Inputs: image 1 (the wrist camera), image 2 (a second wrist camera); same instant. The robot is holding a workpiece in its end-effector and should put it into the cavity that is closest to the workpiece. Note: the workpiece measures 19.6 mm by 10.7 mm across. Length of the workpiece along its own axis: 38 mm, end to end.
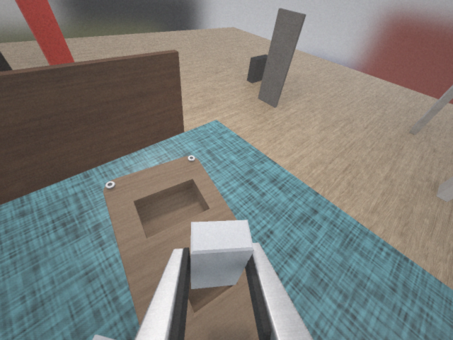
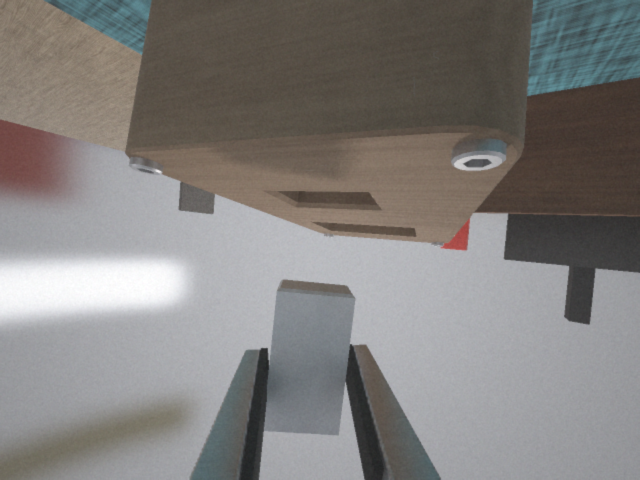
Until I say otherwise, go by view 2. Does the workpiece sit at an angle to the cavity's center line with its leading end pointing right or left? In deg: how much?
left, 0.3 degrees

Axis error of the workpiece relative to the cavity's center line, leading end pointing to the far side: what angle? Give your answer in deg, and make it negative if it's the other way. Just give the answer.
-8.3

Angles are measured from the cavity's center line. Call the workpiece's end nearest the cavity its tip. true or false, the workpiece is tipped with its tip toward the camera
true

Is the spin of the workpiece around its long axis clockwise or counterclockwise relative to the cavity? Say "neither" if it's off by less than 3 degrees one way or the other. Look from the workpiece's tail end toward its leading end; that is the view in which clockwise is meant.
clockwise

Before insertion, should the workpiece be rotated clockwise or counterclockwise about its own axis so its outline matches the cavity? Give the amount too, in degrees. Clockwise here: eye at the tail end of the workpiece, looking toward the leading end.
counterclockwise, 25.7 degrees

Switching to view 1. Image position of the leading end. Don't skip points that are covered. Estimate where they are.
[212, 274]

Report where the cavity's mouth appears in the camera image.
[208, 282]

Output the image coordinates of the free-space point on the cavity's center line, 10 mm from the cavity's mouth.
[210, 279]

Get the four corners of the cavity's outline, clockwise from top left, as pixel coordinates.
[181, 280], [221, 256], [235, 283], [194, 313]

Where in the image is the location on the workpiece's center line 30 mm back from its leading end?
[219, 245]

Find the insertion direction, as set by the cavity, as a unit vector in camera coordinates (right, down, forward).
[-0.16, 0.61, 0.78]

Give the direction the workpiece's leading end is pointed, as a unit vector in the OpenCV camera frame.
[-0.13, 0.72, 0.69]

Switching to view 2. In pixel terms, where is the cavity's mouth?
[325, 201]

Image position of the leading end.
[315, 286]

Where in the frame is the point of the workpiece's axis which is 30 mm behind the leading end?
[304, 393]

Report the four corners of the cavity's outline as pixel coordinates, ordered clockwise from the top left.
[269, 192], [365, 193], [377, 209], [297, 206]

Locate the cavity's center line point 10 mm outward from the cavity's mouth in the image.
[321, 237]

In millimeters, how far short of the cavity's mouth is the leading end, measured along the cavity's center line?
23.2 mm

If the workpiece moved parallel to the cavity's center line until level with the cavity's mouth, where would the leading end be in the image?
[325, 201]

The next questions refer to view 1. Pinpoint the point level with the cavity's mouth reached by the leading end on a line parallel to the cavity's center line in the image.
[208, 281]
